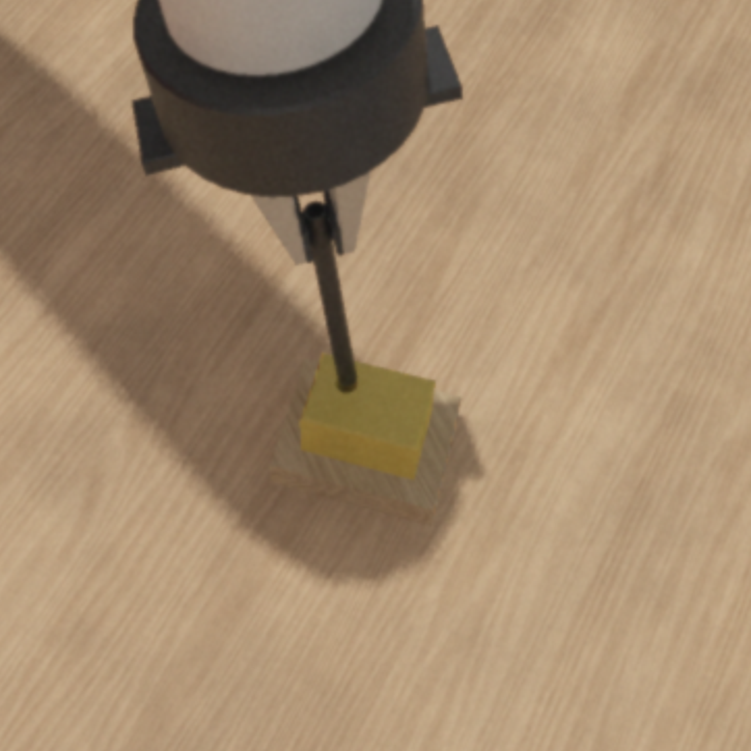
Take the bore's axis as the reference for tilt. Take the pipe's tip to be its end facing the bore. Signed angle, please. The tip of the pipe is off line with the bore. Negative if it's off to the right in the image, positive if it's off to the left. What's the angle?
-6.1°

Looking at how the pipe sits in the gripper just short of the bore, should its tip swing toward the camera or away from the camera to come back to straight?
Its tip should swing 1.7° toward the camera.

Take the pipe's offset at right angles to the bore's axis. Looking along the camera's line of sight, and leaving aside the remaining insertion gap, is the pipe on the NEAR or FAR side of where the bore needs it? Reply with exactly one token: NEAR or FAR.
NEAR

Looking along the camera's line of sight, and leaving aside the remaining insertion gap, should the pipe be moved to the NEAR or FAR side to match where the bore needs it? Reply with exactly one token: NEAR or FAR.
FAR
